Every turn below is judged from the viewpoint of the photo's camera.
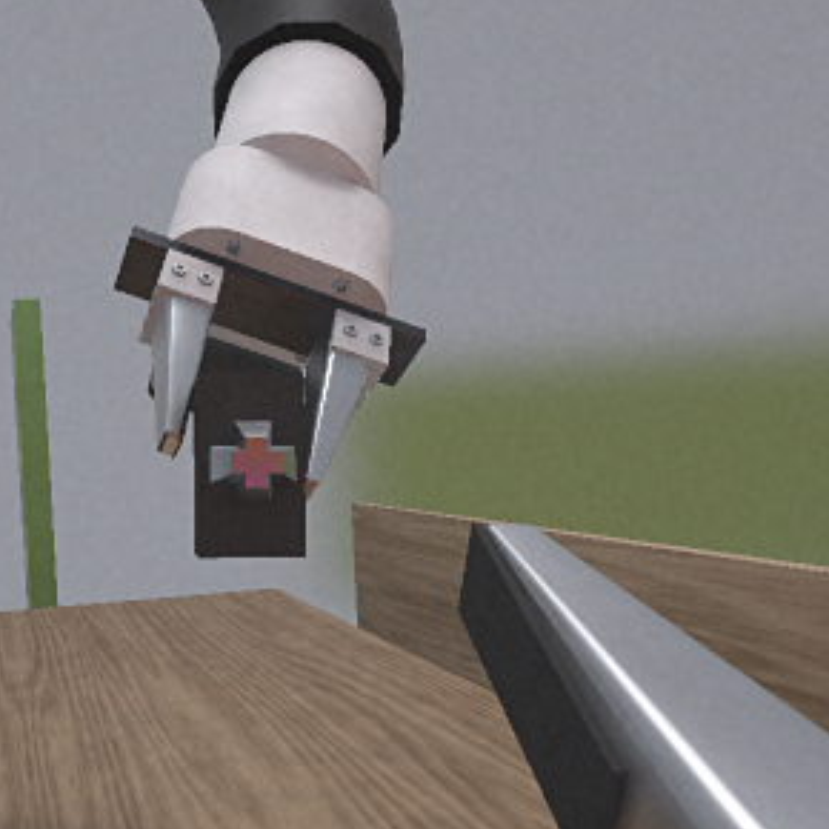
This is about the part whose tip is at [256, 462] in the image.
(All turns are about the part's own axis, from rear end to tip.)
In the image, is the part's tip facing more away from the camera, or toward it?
Toward

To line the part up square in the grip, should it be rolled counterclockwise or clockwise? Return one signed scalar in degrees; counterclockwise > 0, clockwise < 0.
-19
